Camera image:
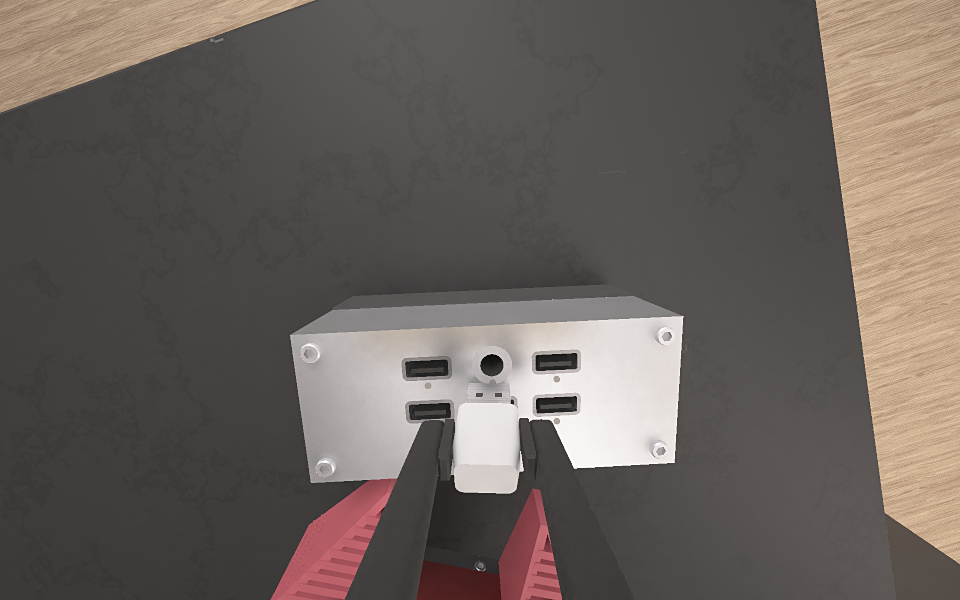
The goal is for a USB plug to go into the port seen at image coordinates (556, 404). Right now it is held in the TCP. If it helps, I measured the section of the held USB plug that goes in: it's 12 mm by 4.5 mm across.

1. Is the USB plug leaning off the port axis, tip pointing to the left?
No

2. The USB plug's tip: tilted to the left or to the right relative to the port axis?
Right

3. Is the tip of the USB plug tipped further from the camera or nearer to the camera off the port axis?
Nearer

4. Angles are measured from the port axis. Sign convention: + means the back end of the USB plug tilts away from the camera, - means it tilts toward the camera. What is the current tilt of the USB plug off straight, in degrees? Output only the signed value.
+10.5

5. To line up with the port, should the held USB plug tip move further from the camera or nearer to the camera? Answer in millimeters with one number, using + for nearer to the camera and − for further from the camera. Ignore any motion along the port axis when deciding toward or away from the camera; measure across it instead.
-13
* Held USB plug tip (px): [489, 389]
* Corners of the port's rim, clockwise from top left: [536, 398], [577, 395], [577, 411], [536, 413]
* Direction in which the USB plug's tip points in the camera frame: [0.05, -0.39, 0.92]
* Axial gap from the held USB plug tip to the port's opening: 3 mm
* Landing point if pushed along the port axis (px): [488, 385]
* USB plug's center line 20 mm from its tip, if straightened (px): [493, 423]
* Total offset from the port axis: 22 mm
